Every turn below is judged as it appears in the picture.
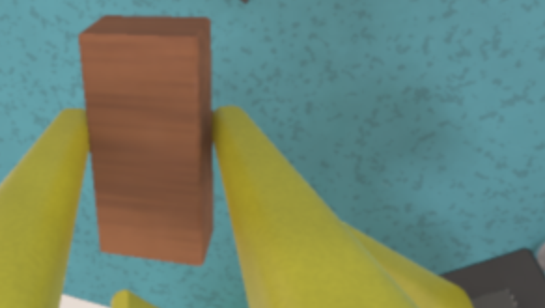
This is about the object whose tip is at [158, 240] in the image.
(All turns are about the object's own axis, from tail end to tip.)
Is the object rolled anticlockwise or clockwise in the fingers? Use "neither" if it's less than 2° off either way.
Clockwise
